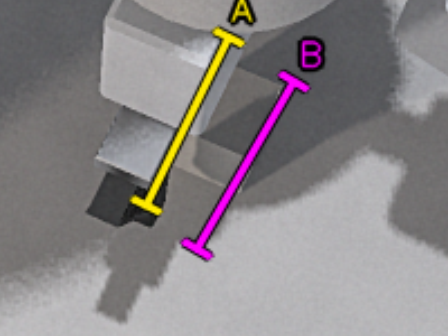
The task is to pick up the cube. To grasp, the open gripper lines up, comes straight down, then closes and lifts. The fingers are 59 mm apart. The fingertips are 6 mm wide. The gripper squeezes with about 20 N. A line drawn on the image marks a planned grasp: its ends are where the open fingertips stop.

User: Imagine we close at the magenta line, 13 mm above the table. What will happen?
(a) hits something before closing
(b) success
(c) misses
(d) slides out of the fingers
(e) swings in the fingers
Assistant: b
